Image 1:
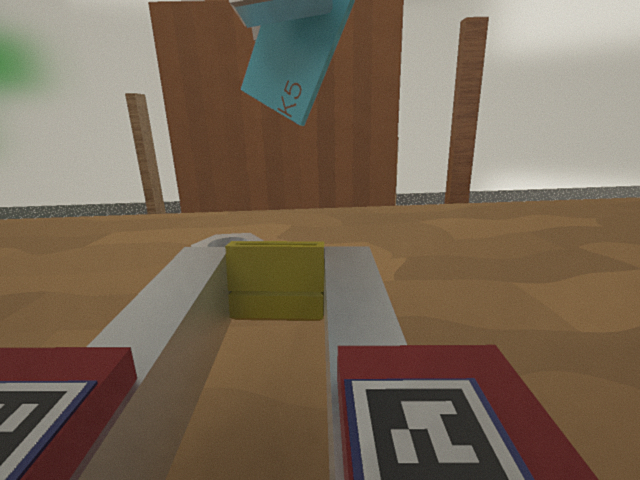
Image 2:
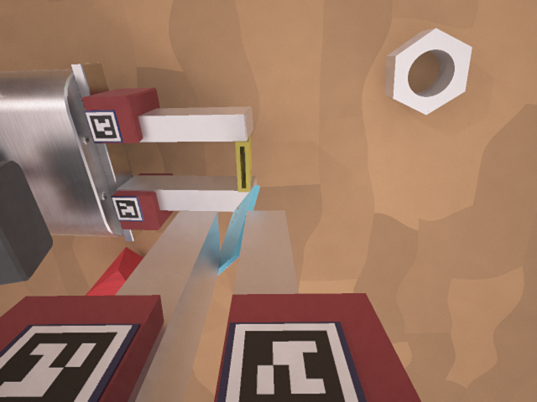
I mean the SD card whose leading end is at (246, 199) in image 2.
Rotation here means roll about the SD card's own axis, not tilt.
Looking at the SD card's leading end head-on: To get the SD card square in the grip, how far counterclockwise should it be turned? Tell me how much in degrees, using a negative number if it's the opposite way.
-27
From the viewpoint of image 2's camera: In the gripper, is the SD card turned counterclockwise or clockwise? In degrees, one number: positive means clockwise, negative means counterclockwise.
27
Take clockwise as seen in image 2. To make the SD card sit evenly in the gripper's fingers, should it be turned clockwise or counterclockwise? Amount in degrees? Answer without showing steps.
27 degrees counterclockwise
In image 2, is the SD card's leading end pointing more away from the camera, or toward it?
Away
